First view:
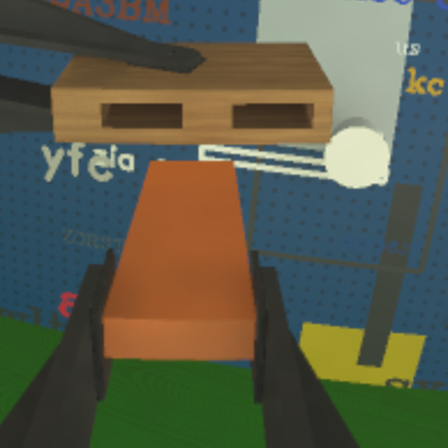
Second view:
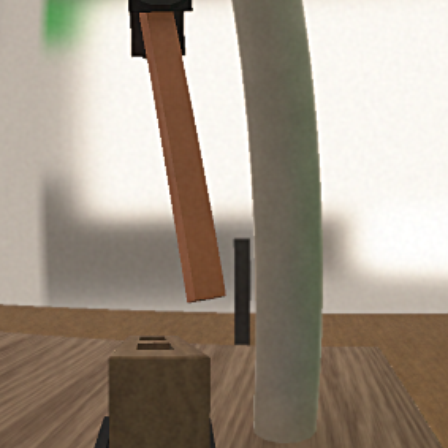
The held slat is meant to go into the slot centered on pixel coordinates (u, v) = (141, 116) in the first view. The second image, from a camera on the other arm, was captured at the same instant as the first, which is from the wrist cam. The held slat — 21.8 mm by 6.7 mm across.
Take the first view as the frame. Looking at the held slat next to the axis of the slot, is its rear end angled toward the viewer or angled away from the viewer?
toward
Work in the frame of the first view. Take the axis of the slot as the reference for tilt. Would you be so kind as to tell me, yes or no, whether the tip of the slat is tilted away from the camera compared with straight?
Yes
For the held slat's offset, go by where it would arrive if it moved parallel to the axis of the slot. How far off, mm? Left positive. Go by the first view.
-16 mm
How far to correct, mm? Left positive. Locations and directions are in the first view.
16 mm
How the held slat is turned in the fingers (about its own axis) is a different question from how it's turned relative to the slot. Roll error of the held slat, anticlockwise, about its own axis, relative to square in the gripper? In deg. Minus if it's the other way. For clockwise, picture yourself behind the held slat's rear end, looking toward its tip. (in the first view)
0
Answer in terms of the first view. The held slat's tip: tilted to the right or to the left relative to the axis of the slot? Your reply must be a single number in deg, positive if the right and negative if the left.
1
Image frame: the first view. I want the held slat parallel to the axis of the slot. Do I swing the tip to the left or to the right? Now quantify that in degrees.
1 degree left
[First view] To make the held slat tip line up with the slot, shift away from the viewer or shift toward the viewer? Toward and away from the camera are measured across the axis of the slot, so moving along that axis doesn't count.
toward
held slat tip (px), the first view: (192, 172)
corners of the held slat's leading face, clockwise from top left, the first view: (150, 160), (233, 160), (233, 184), (151, 184)
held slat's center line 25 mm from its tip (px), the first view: (190, 202)
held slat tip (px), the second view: (205, 300)
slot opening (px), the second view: (154, 346)
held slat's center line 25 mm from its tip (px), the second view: (188, 198)
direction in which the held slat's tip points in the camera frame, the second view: [0.15, 0.98, -0.11]
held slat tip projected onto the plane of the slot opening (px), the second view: (205, 341)
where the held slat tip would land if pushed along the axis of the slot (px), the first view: (192, 158)
